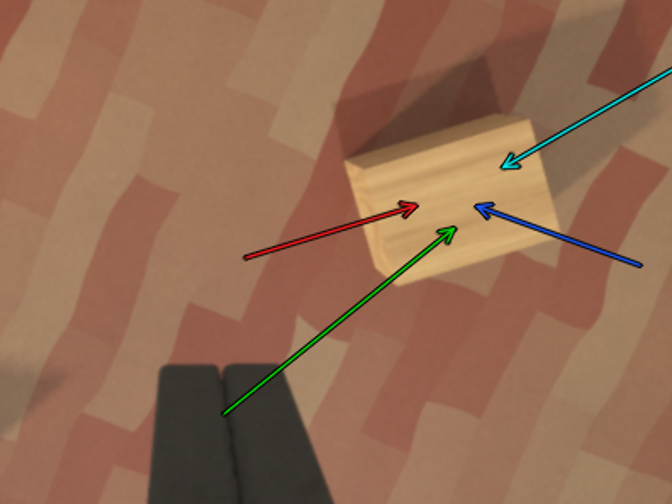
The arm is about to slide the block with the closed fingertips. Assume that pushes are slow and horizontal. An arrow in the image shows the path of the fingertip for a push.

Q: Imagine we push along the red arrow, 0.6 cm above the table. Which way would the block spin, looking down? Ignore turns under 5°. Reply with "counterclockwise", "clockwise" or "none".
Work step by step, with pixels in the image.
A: The push goes from (245, 257) to (415, 205).
In the image, it goes mostly right.
The center of mass is at (448, 196).
The push's line passes through the center of mass.
Pushing right, through the center of mass, slides it with almost no turn.
Answer: none
